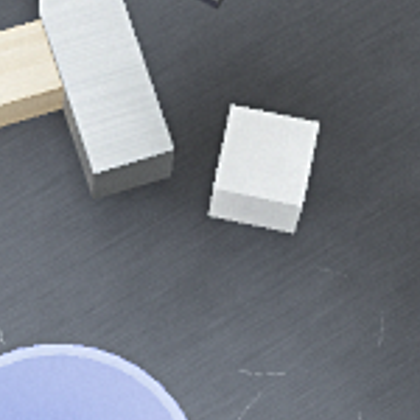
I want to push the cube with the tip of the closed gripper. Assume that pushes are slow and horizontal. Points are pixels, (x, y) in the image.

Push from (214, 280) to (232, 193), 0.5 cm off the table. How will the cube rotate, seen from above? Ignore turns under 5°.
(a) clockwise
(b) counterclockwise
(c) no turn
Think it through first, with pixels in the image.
In the image, it goes mostly up.
The center of mass is at (263, 169). Projected to the push's height, it's at (260, 179).
The push's line passes left of the center of mass.
Pushing up, left of the center of mass, turns it clockwise.
Answer: a
